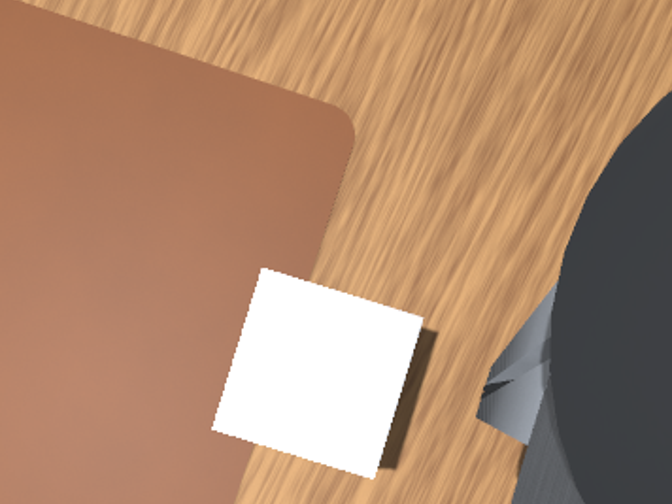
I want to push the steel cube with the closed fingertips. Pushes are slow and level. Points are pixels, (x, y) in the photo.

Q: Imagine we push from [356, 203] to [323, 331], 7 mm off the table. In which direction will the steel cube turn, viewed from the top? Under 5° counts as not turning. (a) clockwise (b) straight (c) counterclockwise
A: b
